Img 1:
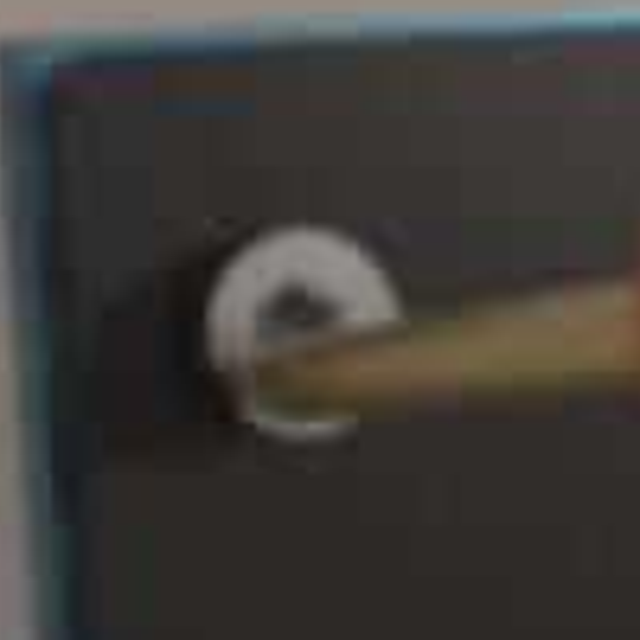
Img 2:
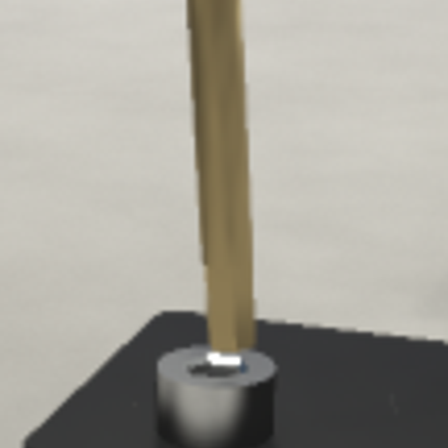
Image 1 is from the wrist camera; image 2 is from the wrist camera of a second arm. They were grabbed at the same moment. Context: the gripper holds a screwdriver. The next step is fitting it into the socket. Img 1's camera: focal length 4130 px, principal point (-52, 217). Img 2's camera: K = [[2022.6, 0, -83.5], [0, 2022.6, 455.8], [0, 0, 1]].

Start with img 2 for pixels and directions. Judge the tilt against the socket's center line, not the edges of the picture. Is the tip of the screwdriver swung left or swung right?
It's swung right.

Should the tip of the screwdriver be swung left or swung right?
It should be swung left.

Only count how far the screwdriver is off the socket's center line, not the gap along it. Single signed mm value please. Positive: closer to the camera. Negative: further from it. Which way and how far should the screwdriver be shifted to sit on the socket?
-4.0

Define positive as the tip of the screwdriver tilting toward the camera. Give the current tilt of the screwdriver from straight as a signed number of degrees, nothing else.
-2.0

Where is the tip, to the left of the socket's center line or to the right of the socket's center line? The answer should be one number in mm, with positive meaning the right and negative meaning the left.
+1.7

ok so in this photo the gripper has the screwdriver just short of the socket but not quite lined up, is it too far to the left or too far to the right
too far to the right
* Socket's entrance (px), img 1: (304, 333)
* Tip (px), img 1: (284, 380)
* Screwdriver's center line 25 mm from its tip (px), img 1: (429, 362)
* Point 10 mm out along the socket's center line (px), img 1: (368, 334)
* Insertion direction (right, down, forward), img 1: [-0.32, 0.02, 0.95]
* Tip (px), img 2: (231, 345)
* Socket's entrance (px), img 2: (216, 366)
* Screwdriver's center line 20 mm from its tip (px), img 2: (222, 170)
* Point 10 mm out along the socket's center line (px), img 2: (218, 281)
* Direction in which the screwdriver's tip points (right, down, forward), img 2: [0.11, 0.90, 0.41]
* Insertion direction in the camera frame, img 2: [0.03, 0.92, 0.40]
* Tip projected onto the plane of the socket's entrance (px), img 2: (230, 379)
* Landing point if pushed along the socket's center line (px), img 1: (259, 379)
